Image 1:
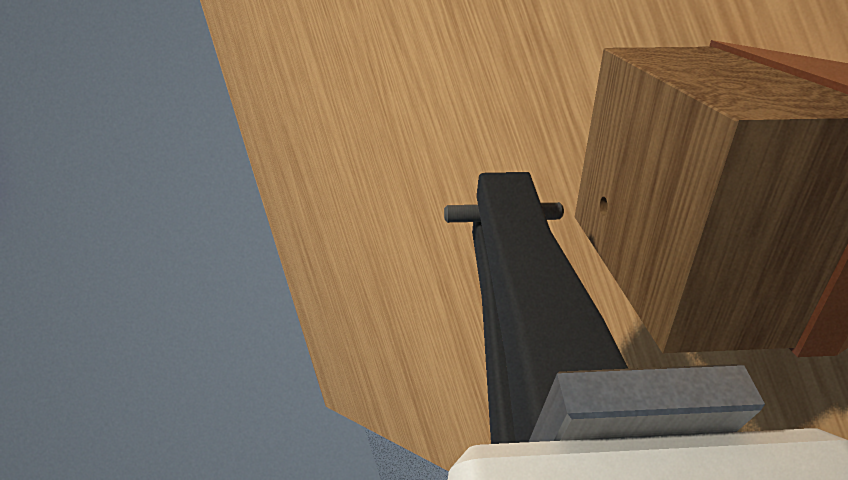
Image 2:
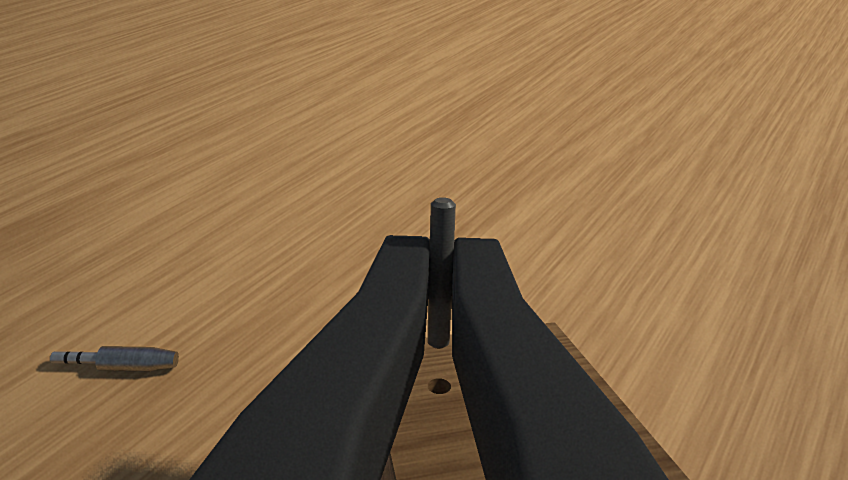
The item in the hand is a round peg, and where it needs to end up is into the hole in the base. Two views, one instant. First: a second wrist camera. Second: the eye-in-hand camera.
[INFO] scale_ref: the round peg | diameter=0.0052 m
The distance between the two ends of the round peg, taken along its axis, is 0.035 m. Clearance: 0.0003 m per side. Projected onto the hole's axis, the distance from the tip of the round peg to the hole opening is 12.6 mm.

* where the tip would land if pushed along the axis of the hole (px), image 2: (436, 388)
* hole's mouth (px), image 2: (439, 386)
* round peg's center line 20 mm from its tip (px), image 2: (441, 266)
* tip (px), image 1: (562, 210)
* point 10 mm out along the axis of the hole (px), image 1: (570, 207)
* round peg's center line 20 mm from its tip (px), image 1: (494, 212)
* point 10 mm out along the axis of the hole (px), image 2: (440, 351)
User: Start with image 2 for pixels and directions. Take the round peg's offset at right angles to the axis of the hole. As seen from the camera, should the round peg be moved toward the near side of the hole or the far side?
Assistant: far
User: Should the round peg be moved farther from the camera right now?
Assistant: Yes
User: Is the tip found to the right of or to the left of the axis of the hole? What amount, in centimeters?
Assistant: 0.05 cm left
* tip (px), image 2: (438, 344)
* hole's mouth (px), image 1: (603, 206)
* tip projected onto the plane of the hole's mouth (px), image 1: (604, 209)
